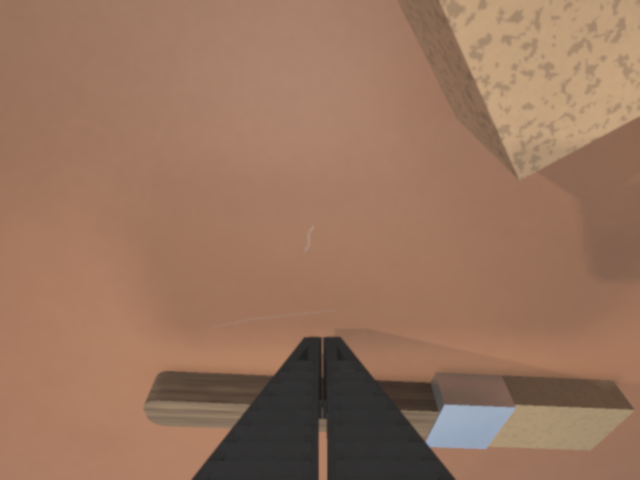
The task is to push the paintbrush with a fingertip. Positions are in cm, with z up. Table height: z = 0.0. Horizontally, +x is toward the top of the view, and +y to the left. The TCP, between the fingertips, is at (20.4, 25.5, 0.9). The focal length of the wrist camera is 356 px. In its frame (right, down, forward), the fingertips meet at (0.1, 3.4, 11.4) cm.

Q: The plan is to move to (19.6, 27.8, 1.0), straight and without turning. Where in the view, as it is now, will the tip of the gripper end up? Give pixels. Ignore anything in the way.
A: (255, 364)

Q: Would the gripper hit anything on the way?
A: No

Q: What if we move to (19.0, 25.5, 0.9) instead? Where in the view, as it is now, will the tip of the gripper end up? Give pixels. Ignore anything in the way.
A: (322, 373)
